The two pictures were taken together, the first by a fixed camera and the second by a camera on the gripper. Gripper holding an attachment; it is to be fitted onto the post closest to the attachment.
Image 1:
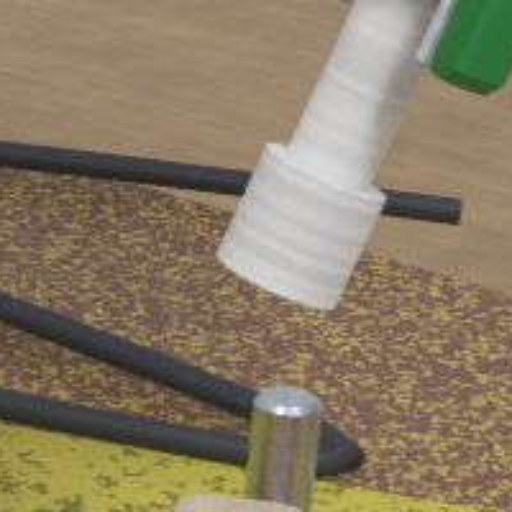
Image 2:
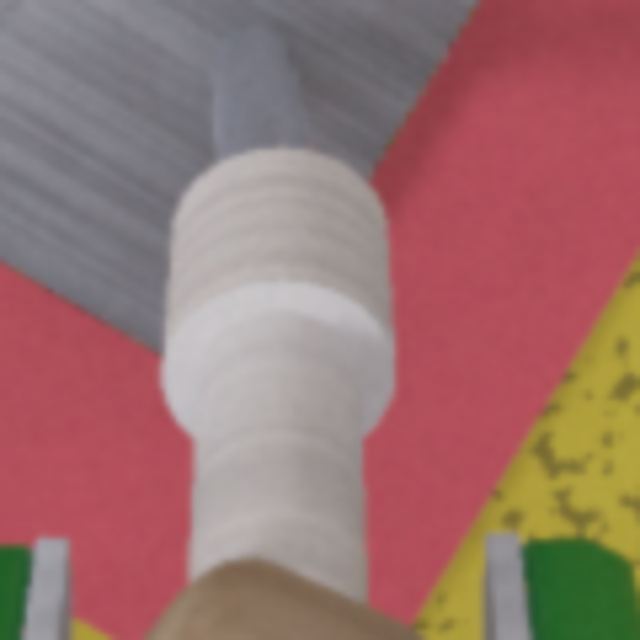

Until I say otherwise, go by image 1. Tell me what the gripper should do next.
Swing the attachment's back end 19° left and 8° towards the camera, pivoting on its leading end. Shift the attachment 2.8 mm right and 1.4 mm away from the camera. Then push it straight on.
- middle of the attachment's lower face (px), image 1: (274, 282)
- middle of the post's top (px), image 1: (288, 397)
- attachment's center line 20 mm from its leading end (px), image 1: (354, 111)
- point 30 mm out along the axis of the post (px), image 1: (316, 130)
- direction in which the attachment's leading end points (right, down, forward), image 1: [-0.39, 0.86, 0.33]
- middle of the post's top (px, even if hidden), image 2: (271, 216)
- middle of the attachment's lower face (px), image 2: (280, 234)
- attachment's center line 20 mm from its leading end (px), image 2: (279, 462)
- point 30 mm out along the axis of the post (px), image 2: (290, 380)
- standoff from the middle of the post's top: 13.3 mm
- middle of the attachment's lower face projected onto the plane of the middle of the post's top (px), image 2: (272, 173)
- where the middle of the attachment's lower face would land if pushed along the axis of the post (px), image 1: (263, 399)

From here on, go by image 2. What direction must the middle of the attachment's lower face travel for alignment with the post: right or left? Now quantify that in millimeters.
0.5 mm left

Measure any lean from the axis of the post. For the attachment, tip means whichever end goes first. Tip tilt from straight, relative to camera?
20° toward the camera.

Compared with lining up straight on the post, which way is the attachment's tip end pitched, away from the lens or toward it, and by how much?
Toward the lens, 20°

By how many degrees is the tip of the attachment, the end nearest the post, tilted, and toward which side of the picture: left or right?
5° to the right

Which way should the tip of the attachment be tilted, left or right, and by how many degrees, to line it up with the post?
Left, 5 degrees
